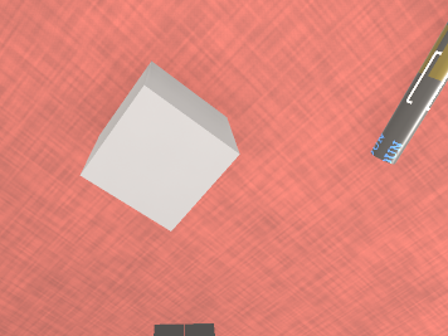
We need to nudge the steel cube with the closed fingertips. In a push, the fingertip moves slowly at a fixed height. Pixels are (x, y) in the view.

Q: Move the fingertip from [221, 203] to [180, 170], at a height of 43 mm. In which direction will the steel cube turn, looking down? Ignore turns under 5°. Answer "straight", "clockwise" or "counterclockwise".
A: straight
